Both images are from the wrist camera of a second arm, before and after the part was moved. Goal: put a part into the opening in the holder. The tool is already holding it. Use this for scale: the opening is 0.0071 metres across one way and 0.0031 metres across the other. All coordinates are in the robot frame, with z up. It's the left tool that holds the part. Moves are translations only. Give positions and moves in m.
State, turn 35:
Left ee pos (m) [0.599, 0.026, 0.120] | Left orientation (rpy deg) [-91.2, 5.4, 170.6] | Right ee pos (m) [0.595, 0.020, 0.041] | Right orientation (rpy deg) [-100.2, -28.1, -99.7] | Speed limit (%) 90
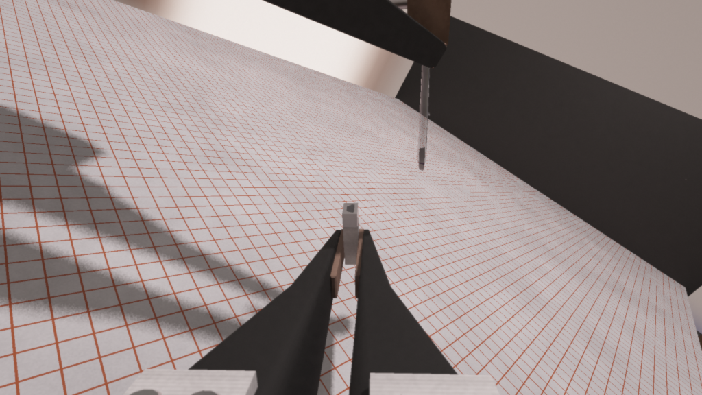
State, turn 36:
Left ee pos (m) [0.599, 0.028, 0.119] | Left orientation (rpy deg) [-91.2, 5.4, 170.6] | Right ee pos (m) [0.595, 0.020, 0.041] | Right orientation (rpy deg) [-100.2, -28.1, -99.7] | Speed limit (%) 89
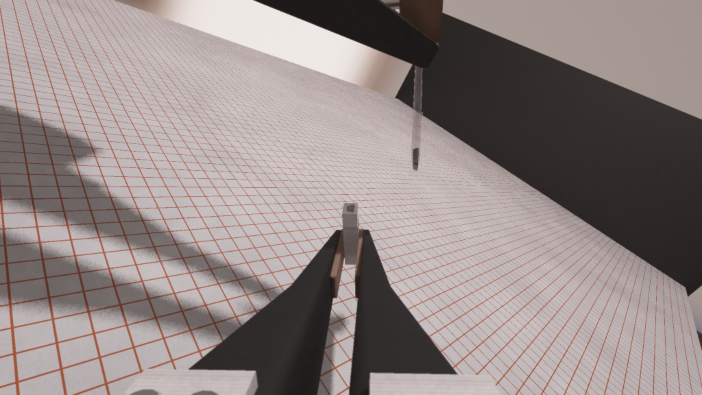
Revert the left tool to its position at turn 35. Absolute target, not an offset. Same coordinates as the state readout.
[0.599, 0.026, 0.120]
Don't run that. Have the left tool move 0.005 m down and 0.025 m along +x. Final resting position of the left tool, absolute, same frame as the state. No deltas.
[0.624, 0.028, 0.114]
